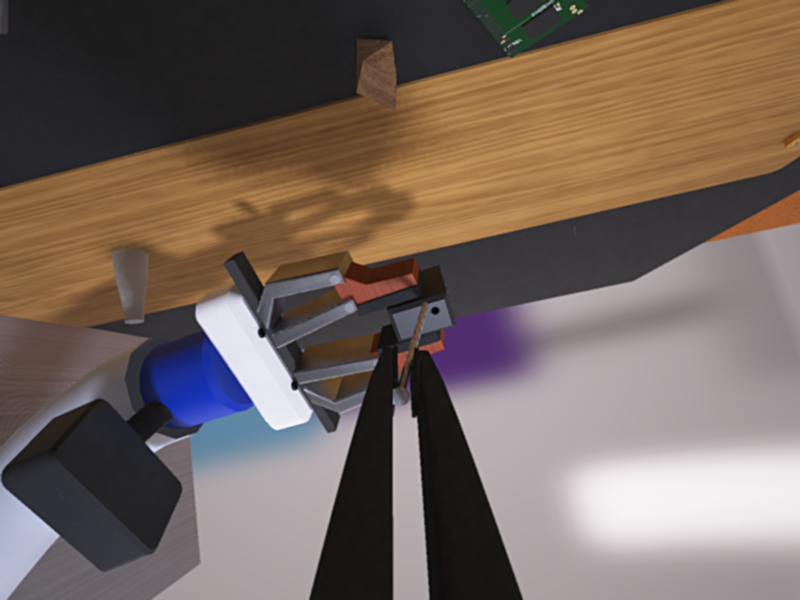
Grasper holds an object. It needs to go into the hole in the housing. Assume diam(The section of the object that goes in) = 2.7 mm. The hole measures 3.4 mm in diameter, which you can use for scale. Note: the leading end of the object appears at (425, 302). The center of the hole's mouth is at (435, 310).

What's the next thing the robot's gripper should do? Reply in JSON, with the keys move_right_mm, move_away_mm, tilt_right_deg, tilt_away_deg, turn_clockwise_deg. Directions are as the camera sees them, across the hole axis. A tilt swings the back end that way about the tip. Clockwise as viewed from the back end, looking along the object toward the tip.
{"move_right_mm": 3.3, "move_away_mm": 5.2, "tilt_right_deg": 10, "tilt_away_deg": 5, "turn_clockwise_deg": 0}
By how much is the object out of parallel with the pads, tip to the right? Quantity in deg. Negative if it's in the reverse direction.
+10
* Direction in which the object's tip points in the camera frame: [0.16, -0.37, 0.91]
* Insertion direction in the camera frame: [-0.02, -0.42, 0.91]
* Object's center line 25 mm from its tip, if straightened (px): (430, 329)
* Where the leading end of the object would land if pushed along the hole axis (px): (425, 301)
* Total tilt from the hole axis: 11°
